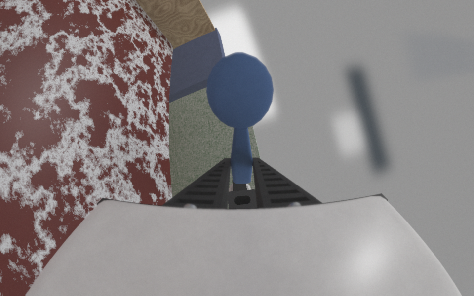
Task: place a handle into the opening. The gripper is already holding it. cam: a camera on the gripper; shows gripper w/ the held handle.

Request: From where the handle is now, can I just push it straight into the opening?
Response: Not yet. Twist the handle 5° anticlockwise, as seen from its back end. Then guide it straight in.

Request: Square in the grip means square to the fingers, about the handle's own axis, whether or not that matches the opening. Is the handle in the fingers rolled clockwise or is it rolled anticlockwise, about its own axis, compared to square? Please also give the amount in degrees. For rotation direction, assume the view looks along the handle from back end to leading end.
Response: 0°
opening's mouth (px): (242, 200)
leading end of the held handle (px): (241, 181)
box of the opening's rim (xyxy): [233, 195, 250, 204]
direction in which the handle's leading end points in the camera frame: [0.04, 0.53, 0.85]

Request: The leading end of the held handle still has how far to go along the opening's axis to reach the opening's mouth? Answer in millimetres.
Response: Unclear at this size: about 44 to 66 mm. A closer look would settle it.
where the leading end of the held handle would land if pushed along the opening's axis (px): (242, 199)
